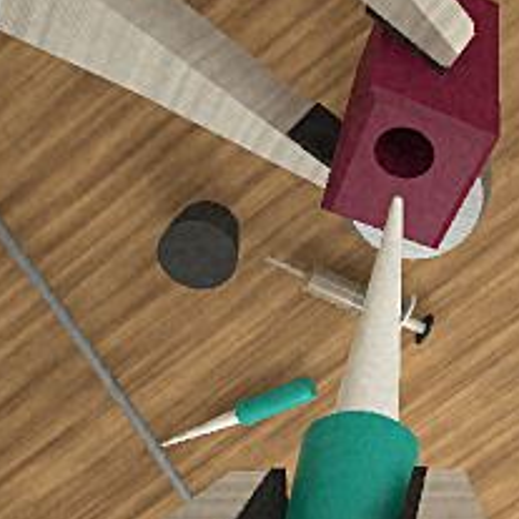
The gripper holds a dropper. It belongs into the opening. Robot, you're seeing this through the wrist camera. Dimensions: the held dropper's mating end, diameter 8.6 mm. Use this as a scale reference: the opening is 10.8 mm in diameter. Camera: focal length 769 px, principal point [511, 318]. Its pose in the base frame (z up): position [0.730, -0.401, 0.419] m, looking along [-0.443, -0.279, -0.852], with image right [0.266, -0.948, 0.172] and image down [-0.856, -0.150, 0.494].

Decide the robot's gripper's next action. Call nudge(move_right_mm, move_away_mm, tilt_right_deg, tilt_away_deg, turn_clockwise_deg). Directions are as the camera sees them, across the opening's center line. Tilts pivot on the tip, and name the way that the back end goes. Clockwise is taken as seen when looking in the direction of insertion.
nudge(0.0, -0.5, 0, 0, 0)
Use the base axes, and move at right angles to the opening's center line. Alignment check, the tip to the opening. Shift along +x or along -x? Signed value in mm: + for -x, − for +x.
-0.5
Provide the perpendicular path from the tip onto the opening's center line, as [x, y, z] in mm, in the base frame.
[0.5, 0.1, 0.2]
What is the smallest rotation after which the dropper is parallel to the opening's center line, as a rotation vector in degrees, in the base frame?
[0, 0, 0]
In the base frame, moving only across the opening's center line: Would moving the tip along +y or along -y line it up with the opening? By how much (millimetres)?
0.1 mm +y
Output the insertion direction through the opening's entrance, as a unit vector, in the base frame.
[0.29, -0.08, -0.95]
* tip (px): [397, 201]
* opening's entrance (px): [404, 153]
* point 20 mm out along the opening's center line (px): [394, 223]
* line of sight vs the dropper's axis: 37°
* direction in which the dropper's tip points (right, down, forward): [-0.02, -0.71, 0.71]
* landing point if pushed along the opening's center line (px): [404, 156]
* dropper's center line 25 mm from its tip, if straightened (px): [382, 305]
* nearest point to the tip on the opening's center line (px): [397, 198]
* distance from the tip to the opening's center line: 0.5 mm
